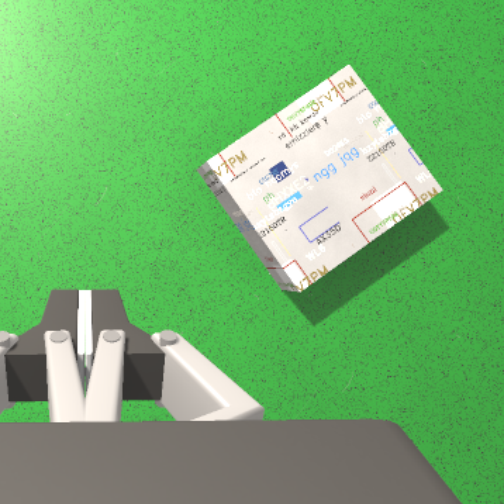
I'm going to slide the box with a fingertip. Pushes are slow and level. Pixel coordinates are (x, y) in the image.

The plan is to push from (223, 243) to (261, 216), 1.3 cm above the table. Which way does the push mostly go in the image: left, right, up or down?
right

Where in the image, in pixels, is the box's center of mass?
(314, 179)

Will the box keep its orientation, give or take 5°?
Yes
